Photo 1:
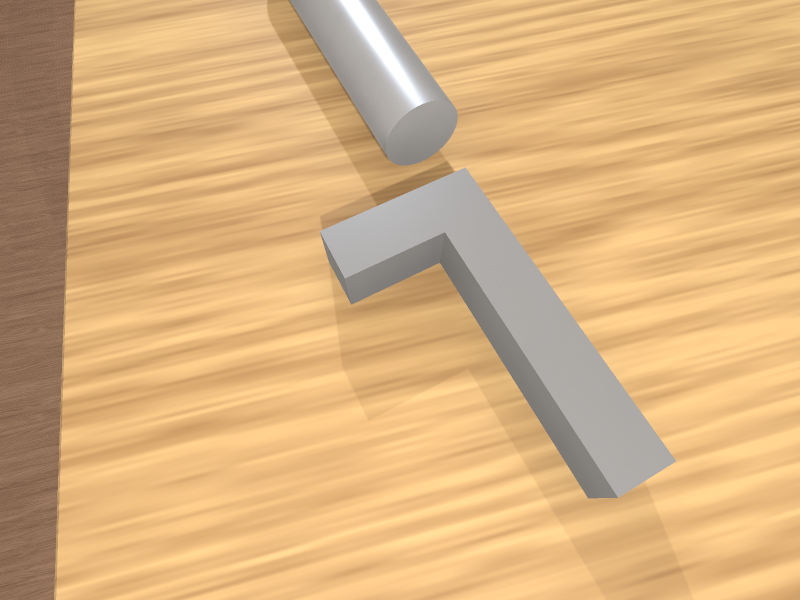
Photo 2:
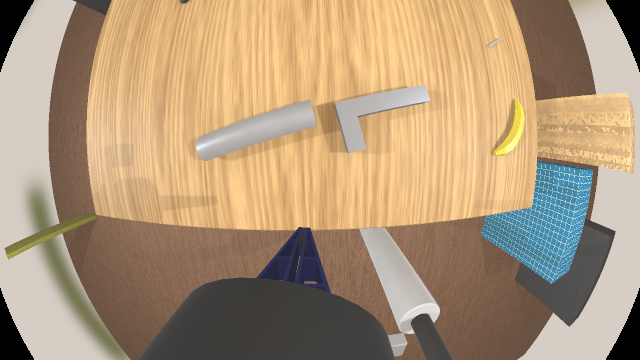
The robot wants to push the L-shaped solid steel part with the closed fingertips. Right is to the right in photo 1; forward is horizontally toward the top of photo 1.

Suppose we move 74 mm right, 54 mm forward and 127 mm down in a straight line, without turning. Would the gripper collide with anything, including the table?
Yes
